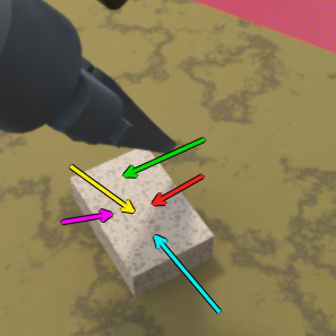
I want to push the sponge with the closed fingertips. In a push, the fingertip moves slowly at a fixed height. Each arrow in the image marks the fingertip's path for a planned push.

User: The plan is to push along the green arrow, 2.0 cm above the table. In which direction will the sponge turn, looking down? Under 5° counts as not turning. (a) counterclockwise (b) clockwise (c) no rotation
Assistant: a
